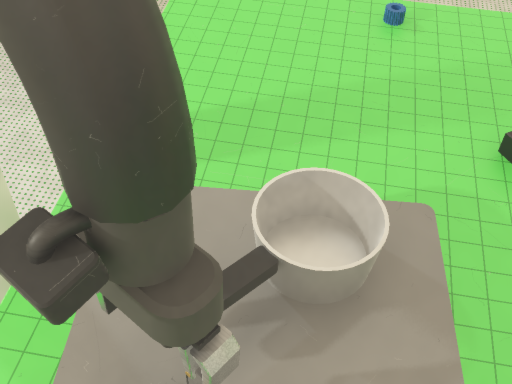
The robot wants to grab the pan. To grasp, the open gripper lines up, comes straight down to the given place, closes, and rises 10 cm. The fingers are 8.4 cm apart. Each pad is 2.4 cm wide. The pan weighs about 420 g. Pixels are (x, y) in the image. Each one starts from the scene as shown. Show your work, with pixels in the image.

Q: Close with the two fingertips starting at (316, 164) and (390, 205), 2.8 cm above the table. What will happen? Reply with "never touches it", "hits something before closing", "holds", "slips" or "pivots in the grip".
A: Way in: clear.
Between the pads: nothing. They close 0.6 cm to the side of it.
Answer: never touches it

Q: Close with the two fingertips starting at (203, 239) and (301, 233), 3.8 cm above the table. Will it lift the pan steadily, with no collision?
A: Way in: clear.
The fingers overlap it by 1.8 cm from their tips.
Width at the pads: 0.7 cm
Once gripped, the pads press on it about 10° from head-on.
Weight: about 420 g
Center of mass: (309, 245), 4.8 cm horizontally from the middle of where it's gripped
The pads can hold that.
Answer: Yes

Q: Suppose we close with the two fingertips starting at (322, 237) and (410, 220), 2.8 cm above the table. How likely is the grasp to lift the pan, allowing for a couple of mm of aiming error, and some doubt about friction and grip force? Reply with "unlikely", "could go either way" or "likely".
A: Way in: clear.
The fingers overlap it by 2.9 cm from their tips.
Width at the pads: 0.8 cm
Once gripped, the pads press on it about 15° from head-on.
Weight: about 420 g
Center of mass: (309, 245), 6.1 cm horizontally from the middle of where it's gripped
The pads can hold that.
Answer: likely

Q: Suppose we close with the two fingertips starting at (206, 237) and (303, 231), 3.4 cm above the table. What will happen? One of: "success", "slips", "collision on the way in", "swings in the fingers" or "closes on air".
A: Way in: clear.
The fingers overlap it by 2.3 cm from their tips.
Width at the pads: 0.8 cm
Once gripped, the pads press on it about 10° from head-on.
Weight: about 420 g
Center of mass: (309, 245), 4.8 cm horizontally from the middle of where it's gripped
The pads can hold that.
Answer: success
